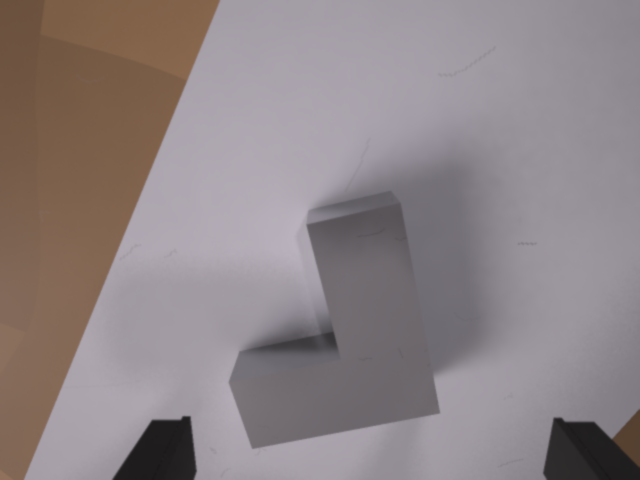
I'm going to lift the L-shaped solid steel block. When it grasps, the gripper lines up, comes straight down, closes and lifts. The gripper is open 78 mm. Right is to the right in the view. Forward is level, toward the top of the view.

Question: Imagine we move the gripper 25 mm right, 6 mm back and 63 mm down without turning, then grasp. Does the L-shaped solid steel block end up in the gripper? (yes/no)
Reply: yes
